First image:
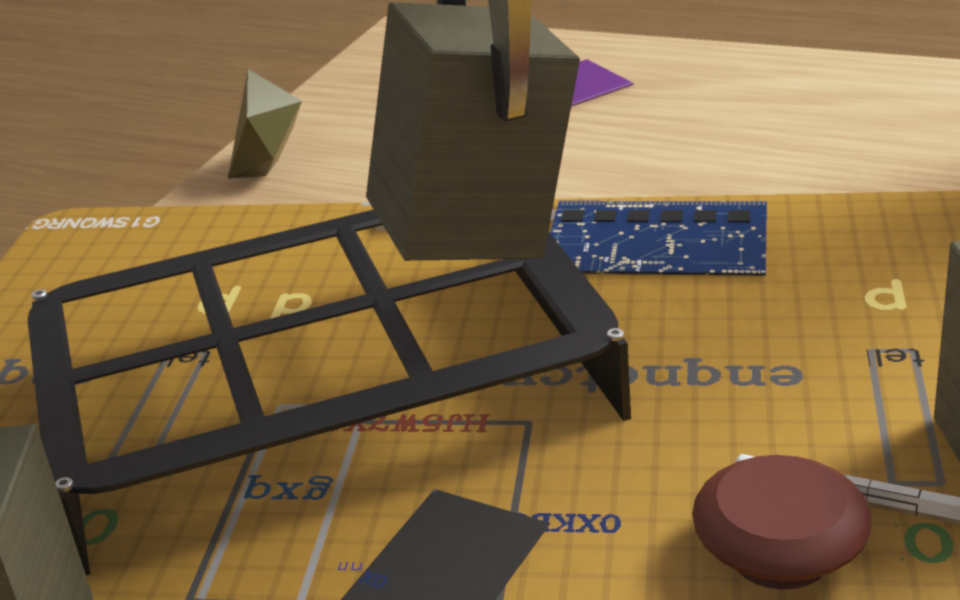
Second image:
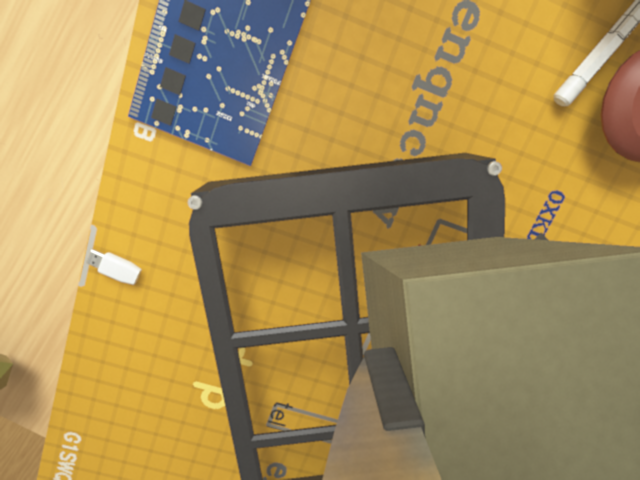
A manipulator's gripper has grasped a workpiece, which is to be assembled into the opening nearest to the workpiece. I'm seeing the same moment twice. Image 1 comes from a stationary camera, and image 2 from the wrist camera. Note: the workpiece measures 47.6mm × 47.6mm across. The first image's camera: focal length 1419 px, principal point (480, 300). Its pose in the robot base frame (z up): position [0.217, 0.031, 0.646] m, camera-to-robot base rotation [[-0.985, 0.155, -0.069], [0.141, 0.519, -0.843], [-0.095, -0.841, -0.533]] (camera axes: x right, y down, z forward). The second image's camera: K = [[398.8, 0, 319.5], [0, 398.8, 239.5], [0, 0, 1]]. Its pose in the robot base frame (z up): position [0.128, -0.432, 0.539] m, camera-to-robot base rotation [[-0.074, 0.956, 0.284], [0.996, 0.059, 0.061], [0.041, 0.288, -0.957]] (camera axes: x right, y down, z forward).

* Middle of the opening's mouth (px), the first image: (479, 313)
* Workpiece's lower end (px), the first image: (452, 228)
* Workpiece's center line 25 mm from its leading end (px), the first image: (462, 159)
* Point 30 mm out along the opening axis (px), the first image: (470, 238)
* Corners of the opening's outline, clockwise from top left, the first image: (393, 296), (521, 263), (570, 330), (432, 368)
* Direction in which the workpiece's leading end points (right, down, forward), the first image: [-0.14, 0.88, 0.45]
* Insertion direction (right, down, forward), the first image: [0.10, 0.84, 0.53]
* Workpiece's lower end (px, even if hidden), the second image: (435, 312)
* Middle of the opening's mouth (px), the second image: (412, 262)
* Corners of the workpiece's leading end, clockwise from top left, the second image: (363, 254), (495, 239), (507, 369), (377, 384)
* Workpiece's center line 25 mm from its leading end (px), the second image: (461, 331)
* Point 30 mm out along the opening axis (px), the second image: (435, 291)
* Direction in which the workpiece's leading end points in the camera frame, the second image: [-0.01, -0.04, 1.00]
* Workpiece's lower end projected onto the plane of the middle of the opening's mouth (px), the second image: (410, 275)
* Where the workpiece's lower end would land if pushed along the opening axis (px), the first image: (462, 315)

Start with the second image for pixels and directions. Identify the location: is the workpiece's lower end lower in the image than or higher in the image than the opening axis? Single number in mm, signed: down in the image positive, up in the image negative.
+5.8

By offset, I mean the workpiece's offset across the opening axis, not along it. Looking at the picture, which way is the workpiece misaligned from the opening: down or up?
Down

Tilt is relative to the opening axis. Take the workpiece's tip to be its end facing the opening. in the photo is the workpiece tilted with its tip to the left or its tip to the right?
right

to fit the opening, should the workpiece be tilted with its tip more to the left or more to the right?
left

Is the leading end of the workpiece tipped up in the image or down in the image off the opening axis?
Down
